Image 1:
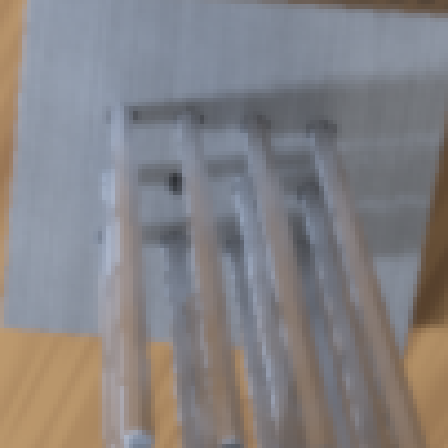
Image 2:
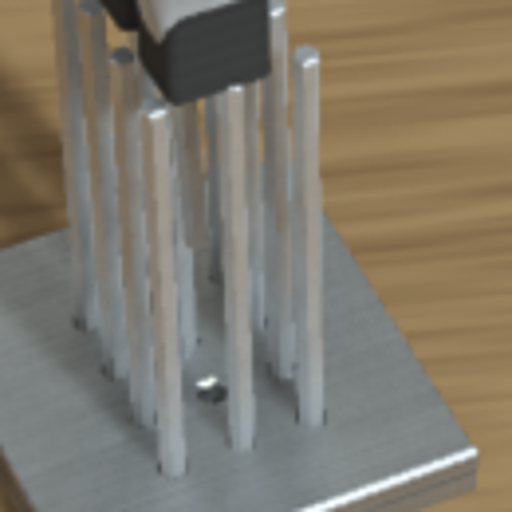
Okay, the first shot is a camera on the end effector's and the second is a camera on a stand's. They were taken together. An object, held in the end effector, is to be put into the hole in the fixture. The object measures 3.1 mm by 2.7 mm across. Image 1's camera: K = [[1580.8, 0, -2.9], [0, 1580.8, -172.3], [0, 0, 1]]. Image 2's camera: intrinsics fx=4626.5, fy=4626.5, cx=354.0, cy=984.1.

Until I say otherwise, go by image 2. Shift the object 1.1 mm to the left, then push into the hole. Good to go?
No. That move goes the wrong way. Shift the object 1.1 mm to the right. Then guide it straight in.
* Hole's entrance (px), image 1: (181, 184)
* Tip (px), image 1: (197, 302)
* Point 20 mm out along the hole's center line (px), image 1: (191, 278)
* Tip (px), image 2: (197, 242)
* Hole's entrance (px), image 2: (213, 392)
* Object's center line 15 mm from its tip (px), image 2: (188, 149)
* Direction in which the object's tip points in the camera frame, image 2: [0.04, 0.55, 0.84]
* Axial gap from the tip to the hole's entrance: 26.1 mm
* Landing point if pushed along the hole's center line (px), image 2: (204, 395)
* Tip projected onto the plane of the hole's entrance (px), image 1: (182, 176)
